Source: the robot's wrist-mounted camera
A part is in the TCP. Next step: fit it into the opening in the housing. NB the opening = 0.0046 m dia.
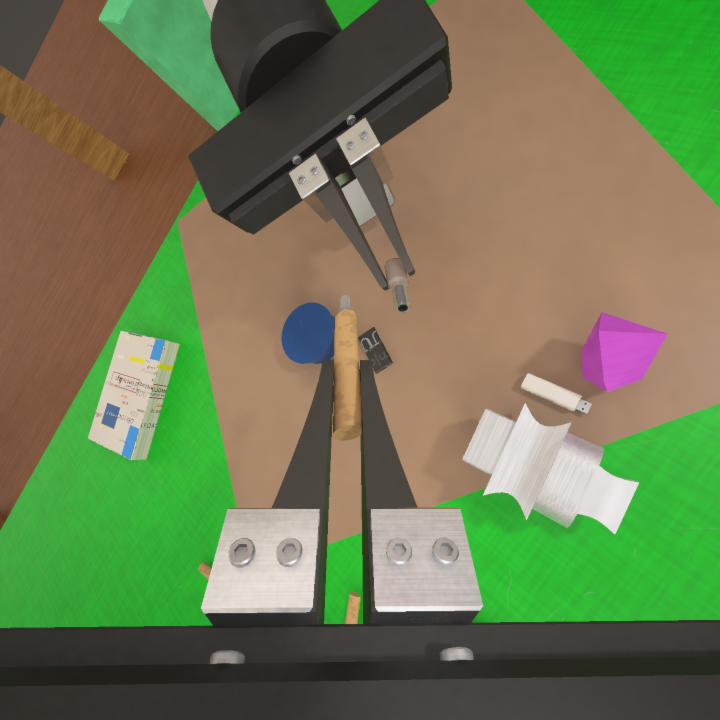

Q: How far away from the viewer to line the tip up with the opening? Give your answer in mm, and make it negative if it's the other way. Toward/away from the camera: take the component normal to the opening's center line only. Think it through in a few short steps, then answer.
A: Tip at (345, 298), opening at (402, 308)
Gap along the axis ≈ 8.6 mm
Pushed straight in, it lands at (343, 284)
Its miss has a component of 32.1 px toward the viewer
Scale that way ≈ 1.48 px/mm
Offset = 32.1 / 1.48 = 21.7 mm
Answer: +21.7
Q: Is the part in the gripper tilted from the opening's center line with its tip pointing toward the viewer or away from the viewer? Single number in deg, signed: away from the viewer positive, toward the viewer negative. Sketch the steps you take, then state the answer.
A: If it were straight, the part would be seen about 46° from end-on
It's seen about 31° from end-on
Its back end leans 46 - 31 = 15° toward the viewer, so its tip points away from the viewer
Answer: +15
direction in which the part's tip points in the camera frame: [-0.04, -0.64, 0.76]
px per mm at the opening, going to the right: 2.1
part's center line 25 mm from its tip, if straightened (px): (348, 345)
